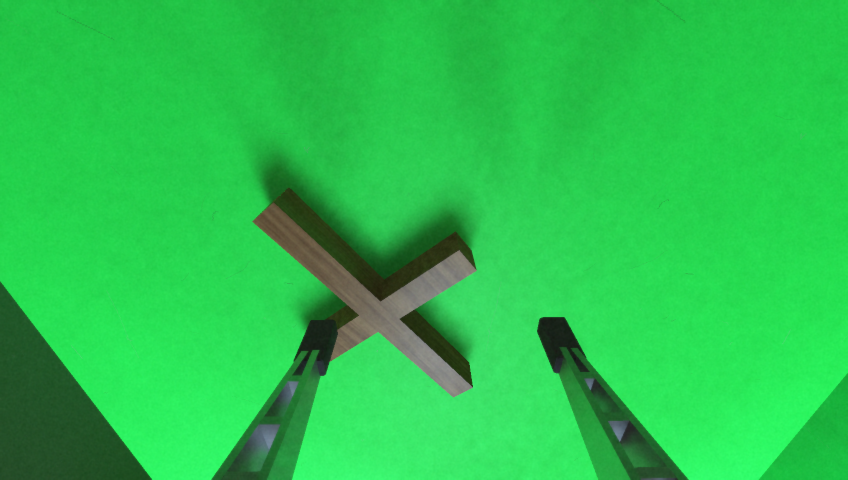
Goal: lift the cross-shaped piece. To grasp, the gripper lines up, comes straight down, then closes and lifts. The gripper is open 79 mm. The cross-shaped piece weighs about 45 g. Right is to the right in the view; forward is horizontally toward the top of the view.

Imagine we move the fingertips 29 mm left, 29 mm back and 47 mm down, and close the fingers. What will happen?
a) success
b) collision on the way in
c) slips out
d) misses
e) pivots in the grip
a
